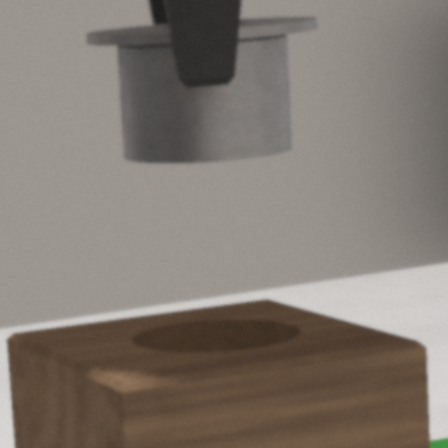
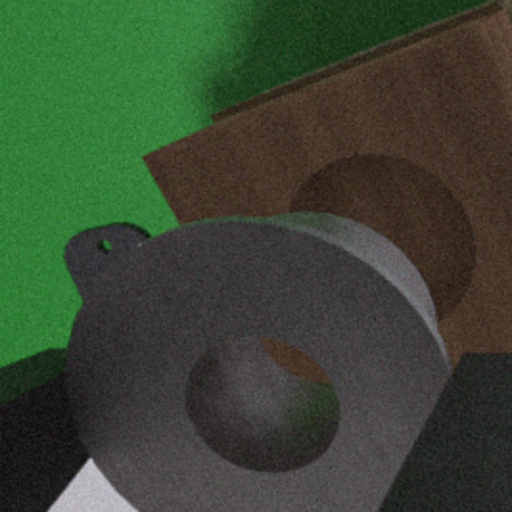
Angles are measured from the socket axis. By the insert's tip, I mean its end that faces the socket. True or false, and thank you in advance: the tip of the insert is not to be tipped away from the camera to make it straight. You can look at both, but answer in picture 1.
True
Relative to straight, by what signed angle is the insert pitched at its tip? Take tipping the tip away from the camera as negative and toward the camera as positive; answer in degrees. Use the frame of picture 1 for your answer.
-2°
